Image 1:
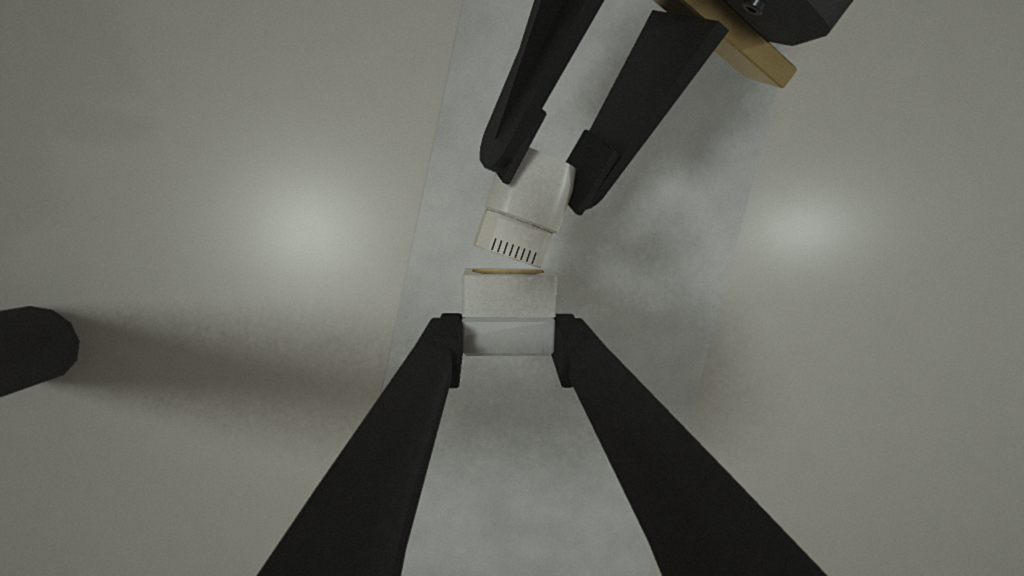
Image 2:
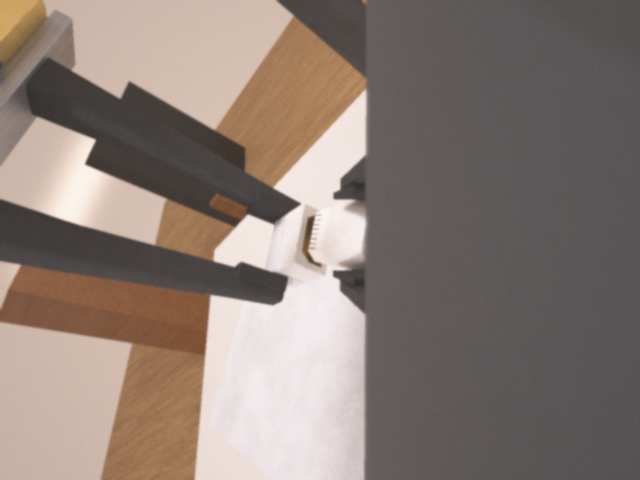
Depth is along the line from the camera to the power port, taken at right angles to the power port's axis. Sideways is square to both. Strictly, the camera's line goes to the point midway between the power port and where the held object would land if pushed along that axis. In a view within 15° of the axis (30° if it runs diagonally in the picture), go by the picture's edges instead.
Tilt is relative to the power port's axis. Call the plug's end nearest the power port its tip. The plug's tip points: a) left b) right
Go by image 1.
a
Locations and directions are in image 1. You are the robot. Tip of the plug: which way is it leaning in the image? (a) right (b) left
b
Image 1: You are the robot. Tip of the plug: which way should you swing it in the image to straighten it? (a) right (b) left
a
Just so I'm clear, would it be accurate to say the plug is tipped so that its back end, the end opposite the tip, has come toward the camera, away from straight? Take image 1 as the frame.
No
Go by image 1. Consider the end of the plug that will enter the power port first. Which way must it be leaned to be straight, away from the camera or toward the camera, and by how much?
Away from the camera, 4.9°
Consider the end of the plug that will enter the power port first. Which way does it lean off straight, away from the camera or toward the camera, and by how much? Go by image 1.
Toward the camera, 4.9°
